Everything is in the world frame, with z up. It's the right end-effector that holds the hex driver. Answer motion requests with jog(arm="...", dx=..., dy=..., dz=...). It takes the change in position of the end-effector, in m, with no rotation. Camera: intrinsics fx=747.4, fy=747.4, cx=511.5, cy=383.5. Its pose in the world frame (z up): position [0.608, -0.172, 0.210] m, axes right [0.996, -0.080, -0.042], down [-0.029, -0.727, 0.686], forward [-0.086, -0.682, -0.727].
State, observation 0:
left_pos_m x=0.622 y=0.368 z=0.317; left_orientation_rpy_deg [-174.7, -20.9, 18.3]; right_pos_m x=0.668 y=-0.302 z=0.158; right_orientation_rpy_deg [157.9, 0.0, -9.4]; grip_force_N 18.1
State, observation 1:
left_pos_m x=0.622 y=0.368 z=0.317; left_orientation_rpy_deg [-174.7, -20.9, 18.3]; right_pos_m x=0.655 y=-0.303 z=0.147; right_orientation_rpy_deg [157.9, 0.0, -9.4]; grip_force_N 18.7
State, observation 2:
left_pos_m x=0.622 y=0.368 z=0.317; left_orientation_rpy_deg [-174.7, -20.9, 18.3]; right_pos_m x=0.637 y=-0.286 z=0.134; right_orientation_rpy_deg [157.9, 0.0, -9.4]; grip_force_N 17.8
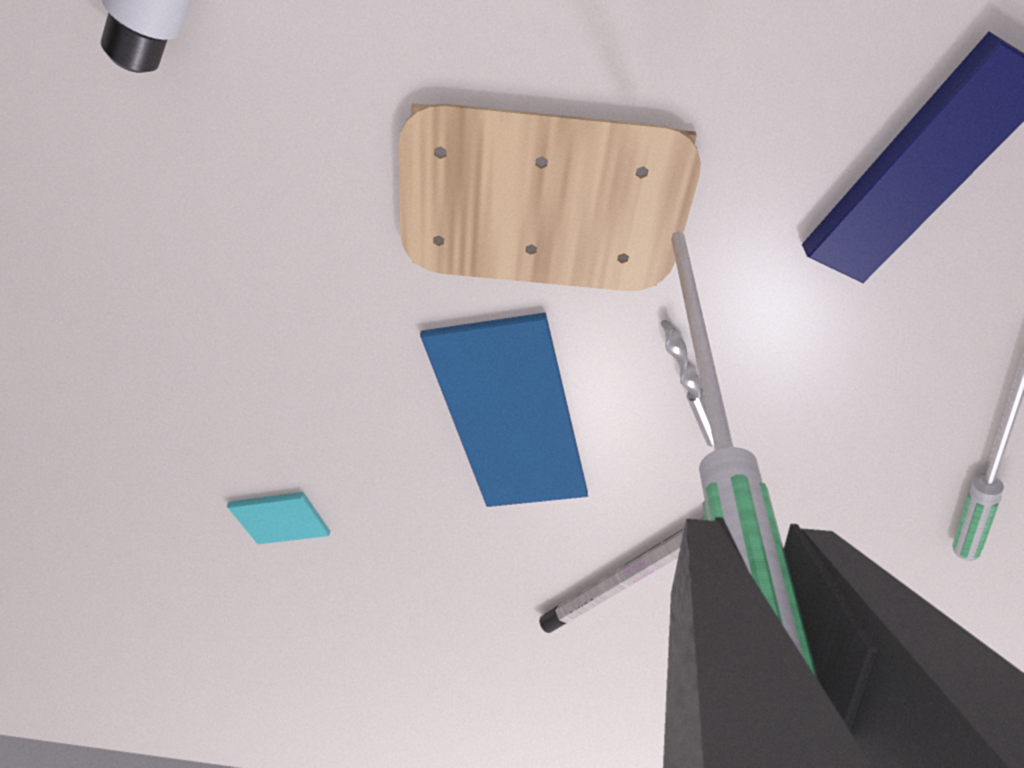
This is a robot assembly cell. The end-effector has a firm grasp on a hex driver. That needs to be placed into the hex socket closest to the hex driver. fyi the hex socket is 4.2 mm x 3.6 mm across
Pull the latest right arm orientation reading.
[157.9, 0.0, -9.4]
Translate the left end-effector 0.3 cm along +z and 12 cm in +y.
jog(arm="left", dx=0.000, dy=0.120, dz=0.003)
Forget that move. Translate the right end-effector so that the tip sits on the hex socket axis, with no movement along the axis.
jog(arm="right", dx=-0.008, dy=0.005, dz=0.000)
